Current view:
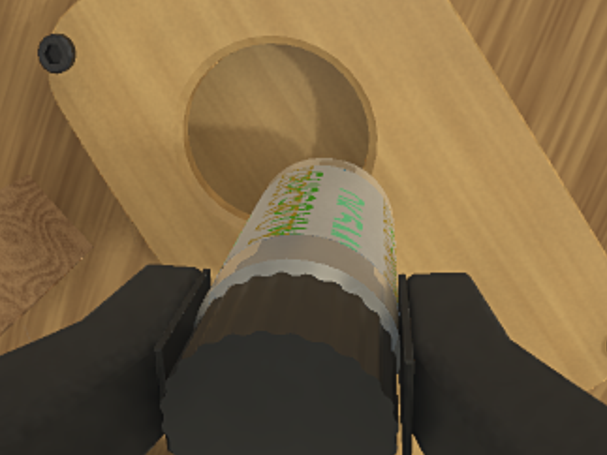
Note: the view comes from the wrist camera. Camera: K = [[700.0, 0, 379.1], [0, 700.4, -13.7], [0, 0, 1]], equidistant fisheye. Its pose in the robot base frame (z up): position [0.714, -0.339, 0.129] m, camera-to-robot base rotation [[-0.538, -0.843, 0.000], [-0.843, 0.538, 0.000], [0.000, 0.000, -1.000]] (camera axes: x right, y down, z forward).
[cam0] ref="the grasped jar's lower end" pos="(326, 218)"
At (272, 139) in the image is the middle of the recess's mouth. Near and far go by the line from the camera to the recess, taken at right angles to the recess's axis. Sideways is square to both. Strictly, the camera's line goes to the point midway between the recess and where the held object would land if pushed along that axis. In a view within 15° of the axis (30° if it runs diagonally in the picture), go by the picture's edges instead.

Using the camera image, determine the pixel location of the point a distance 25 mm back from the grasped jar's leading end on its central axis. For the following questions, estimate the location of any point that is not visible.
(311, 282)
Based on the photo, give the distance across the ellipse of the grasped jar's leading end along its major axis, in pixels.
108
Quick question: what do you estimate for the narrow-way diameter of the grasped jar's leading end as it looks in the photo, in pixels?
100
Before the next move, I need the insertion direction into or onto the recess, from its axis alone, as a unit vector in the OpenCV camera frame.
[0.00, 0.00, 1.00]
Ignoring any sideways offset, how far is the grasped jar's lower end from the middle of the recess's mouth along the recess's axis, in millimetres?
3.0 mm
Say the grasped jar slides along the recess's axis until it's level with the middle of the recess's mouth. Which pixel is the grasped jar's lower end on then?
(327, 212)
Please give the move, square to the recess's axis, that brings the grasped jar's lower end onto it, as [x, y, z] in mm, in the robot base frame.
[14.9, 0.7, 0.0]
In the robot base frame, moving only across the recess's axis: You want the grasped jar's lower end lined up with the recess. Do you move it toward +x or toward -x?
+x
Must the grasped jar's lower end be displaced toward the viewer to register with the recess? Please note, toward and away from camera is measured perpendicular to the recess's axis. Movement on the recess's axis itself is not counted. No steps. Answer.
yes
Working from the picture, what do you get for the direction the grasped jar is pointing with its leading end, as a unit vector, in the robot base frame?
[0.00, 0.00, -1.00]
